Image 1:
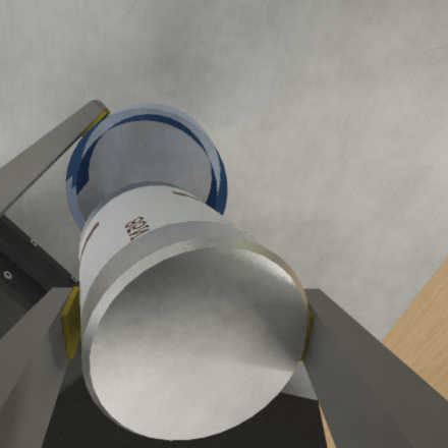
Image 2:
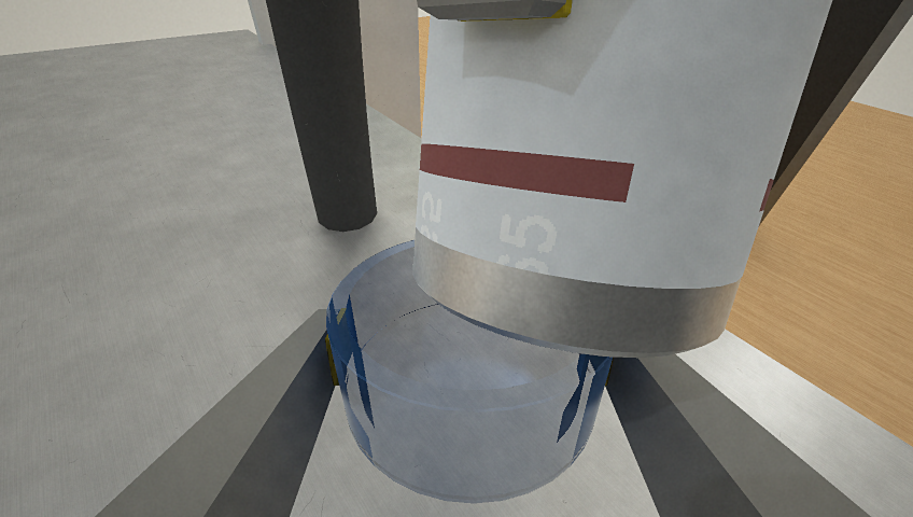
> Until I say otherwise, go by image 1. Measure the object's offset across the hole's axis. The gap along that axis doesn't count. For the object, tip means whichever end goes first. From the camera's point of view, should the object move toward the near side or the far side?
Toward the near side.
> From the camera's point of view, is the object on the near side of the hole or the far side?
The far side.
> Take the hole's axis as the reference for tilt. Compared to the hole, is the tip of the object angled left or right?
Left.
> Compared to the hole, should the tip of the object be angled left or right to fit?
Right.
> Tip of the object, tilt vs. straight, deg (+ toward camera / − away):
-7.6°
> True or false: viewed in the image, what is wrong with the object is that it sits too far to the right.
True
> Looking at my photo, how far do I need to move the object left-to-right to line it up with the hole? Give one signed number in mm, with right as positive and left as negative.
-6.0 mm
